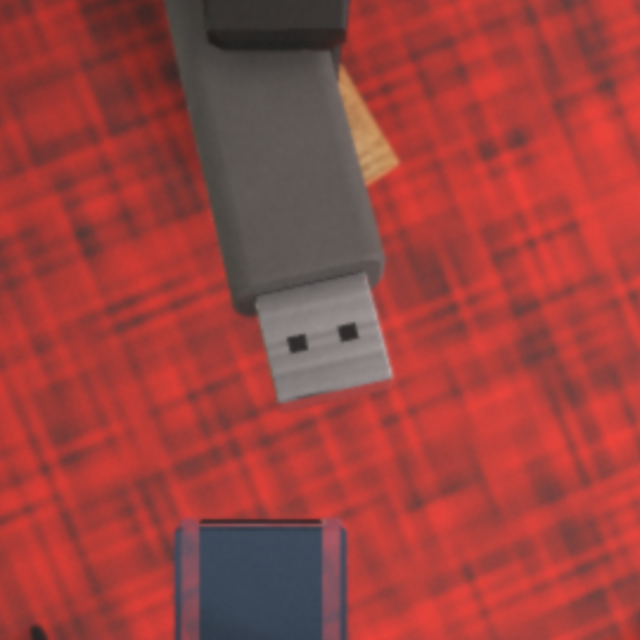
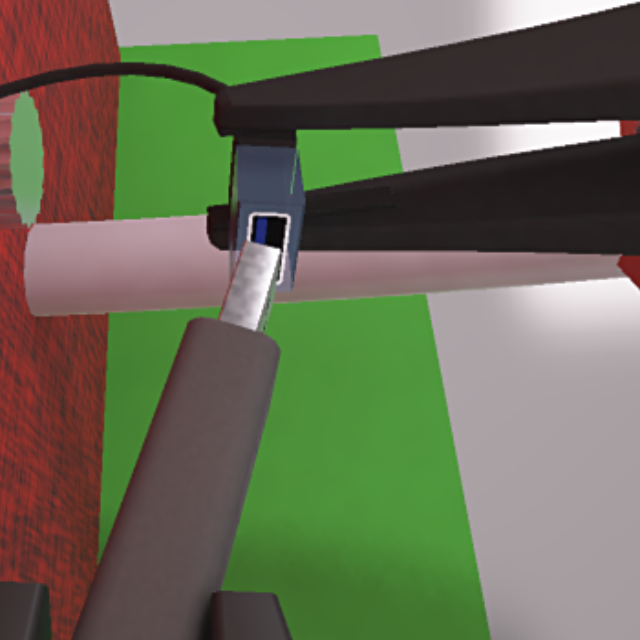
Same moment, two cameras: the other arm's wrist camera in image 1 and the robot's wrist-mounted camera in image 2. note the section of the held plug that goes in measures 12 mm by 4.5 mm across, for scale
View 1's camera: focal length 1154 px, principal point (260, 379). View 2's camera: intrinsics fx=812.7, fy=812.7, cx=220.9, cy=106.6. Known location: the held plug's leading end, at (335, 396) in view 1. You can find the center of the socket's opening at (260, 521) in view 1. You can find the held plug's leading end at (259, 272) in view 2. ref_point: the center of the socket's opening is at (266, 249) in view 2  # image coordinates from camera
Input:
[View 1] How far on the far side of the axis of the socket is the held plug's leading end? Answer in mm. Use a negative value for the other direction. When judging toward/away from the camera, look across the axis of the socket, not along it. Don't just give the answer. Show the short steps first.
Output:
View 1: tip at (335, 396), socket at (260, 521)
View 2: tip at (259, 272), socket at (266, 249)
Let g be the gap along the axis, d the offset away from view 1's camera, and s the offset to the right in view 1
s ≈ 7.6 mm
In view 1 it looks 12.8 mm out along the axis: 0.99 g + 0.11 d = 12.8
In view 2 it looks -1.0 mm across the axis (right is positive): -0.99 d + 0.17 s = -1.0
Solving: g = 12.7 mm, d = 2.3 mm
Answer: 2.3

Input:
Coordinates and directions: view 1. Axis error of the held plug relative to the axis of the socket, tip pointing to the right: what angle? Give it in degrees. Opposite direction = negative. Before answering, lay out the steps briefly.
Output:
Tip at (335, 396)
30 mm back along its center line: (272, 140)
If it were straight, that would be at (335, 104)
The difference has a component of 63.0 px to the left
At about 9.4 px/mm, that's 63.0 / 9.4 = 6.7 mm
Its back end leans asin(6.7 / 30) = 13° that way, so its tip points to the right
Answer: 13

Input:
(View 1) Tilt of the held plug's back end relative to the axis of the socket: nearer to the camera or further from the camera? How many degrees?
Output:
Further, 16°
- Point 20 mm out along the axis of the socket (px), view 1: (260, 323)
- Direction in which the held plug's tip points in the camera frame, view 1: [0.21, 0.93, -0.28]
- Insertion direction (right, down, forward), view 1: [0.00, 1.00, -0.01]
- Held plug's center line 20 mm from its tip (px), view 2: (210, 428)
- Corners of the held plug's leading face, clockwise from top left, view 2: (244, 238), (282, 248), (272, 304), (238, 294)
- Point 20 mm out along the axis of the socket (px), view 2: (273, 365)
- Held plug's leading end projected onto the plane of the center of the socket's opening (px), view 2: (255, 205)
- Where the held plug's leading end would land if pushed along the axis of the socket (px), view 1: (335, 519)
